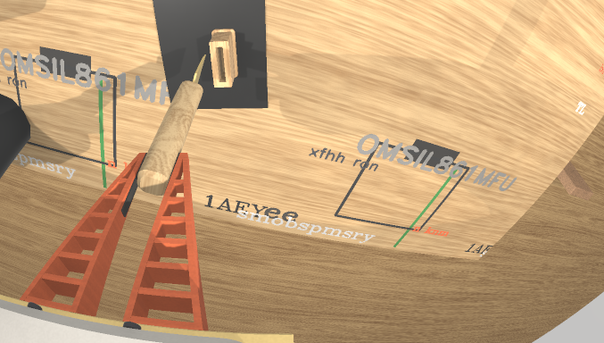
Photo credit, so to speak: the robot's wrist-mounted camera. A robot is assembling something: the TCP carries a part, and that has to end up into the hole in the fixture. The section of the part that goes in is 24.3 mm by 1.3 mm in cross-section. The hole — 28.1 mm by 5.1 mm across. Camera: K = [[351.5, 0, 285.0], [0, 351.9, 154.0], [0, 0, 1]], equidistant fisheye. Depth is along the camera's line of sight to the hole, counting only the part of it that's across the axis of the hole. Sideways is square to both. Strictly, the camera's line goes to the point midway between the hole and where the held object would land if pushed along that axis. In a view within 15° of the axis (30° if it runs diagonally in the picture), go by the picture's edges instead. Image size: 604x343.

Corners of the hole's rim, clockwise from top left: [215, 47], [222, 46], [226, 82], [219, 82]
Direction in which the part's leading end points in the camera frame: [0.00, -0.64, 0.77]
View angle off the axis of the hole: 27 degrees
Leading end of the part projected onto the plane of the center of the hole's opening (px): [205, 60]
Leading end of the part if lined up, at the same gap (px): [218, 72]
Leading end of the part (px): [201, 68]

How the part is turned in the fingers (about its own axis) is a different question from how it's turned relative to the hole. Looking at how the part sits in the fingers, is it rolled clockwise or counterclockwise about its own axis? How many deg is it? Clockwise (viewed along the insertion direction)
21 degrees clockwise

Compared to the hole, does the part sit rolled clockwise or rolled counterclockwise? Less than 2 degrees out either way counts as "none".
Clockwise

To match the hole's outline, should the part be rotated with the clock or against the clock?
against

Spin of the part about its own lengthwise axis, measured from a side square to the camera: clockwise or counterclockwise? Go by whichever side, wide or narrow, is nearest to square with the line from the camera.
Counterclockwise
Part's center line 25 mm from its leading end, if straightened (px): [193, 85]

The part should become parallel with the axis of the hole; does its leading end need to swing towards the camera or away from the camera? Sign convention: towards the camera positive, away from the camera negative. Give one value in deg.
0
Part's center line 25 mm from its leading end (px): [193, 85]
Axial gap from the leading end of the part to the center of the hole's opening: 12 mm
